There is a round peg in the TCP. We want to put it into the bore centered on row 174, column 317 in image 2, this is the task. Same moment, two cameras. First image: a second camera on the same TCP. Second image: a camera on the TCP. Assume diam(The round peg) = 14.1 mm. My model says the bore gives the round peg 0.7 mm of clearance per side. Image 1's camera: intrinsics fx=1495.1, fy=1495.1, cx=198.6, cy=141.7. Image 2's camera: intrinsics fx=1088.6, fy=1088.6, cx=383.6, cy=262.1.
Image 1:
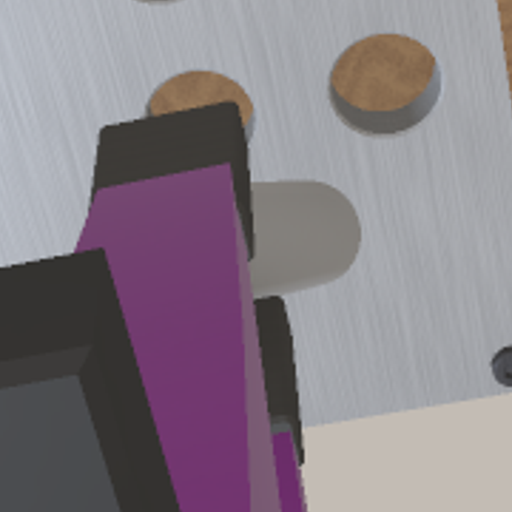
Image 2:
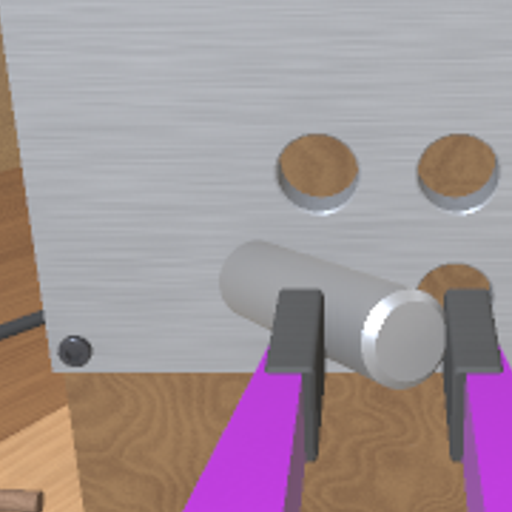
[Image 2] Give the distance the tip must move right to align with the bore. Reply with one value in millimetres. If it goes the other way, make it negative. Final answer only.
7.8
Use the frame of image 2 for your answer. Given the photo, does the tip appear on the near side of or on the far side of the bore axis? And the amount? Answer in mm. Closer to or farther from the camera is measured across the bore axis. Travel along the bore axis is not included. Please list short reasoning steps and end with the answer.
Image 2: tip at (253, 278), bore at (317, 174)
Image 1: tip at (312, 233), bore at (201, 121)
Let g be the gap along the axis, d the offset away from image 2's camera, and s the offset to the right in image 2
s ≈ -7.8 mm
In image 2 it looks 20.2 mm out along the axis: 0.35 g + 0.93 d + 0.05 s = 20.2
In image 1 it looks 14.3 mm out along the axis: 0.43 g - 0.03 d - 0.9 s = 14.3
Solving: g = 18.0 mm, d = 15.4 mm
So: Far side, 15.4 mm
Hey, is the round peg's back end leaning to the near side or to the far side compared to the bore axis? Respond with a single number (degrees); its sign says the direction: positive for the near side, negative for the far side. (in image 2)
22
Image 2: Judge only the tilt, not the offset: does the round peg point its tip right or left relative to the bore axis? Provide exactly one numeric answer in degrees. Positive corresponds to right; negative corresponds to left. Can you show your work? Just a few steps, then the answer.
Tip at (253, 278)
50 mm back along its center line: (393, 334)
If it were straight, that would be at (213, 436)
The difference has a component of 155.4 px right
At about 7.18 px/mm, that's 155.4 / 7.18 = 21.6 mm
Its back end leans asin(21.6 / 50) = 26° that way, so its tip points left
So: -26
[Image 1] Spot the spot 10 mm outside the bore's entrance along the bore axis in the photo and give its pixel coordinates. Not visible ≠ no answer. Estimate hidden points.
(199, 153)
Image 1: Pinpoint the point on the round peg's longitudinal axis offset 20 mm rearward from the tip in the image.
(266, 239)
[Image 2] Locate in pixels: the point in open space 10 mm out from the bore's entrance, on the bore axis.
(314, 194)
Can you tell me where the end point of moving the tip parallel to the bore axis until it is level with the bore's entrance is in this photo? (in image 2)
(263, 238)
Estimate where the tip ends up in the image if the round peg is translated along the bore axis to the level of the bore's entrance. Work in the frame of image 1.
(306, 171)
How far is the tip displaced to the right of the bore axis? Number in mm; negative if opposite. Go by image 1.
14.9
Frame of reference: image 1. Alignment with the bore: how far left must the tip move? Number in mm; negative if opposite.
14.9
